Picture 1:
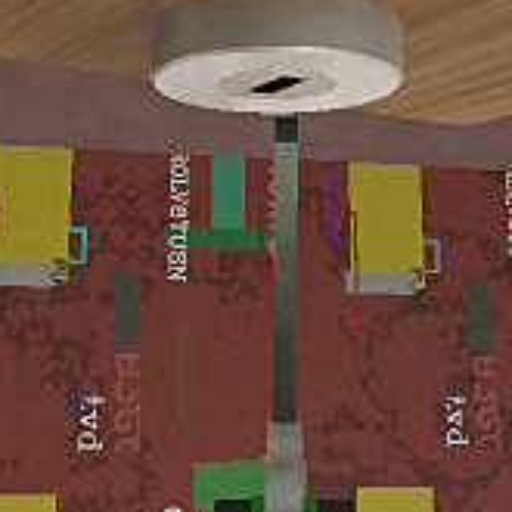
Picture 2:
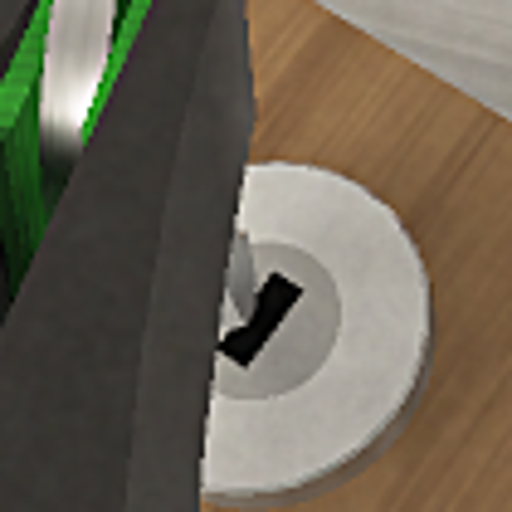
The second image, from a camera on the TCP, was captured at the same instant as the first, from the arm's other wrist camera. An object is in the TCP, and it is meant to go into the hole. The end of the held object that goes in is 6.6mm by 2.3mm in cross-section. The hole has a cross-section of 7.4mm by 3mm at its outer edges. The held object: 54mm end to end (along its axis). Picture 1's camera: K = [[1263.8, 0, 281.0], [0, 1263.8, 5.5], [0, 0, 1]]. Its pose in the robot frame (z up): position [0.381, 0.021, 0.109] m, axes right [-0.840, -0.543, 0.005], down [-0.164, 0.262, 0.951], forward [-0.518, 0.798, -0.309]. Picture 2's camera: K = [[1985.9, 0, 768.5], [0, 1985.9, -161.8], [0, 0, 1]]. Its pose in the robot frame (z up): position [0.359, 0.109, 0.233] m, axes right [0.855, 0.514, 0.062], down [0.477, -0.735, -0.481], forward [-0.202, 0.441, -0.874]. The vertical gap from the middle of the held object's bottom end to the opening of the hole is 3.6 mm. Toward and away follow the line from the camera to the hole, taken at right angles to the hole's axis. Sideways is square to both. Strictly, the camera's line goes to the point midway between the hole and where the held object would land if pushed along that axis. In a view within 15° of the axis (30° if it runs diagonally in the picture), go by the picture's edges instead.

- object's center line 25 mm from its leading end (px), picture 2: (182, 184)
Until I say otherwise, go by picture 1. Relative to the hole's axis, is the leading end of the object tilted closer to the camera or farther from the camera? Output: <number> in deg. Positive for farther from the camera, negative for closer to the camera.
-1
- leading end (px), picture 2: (241, 296)
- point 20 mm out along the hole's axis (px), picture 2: (213, 242)
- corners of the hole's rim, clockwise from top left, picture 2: (273, 270), (304, 290), (246, 369), (214, 349)
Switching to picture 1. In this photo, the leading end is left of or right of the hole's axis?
right
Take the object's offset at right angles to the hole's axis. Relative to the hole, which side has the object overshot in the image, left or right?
Right
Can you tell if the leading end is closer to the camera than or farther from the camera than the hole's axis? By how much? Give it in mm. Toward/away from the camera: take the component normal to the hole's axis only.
0.8 mm farther
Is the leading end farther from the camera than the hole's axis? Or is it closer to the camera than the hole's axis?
farther
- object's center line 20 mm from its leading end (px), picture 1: (285, 316)
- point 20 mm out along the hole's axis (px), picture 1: (277, 278)
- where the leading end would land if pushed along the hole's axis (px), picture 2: (248, 309)
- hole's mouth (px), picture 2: (260, 319)
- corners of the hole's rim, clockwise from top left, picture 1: (246, 90), (284, 75), (308, 79), (270, 93)
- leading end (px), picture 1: (286, 120)
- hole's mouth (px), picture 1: (277, 84)
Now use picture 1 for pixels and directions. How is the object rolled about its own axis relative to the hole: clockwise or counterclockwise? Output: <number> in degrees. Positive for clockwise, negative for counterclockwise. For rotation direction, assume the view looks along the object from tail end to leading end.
-33
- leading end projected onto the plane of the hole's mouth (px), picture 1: (285, 86)
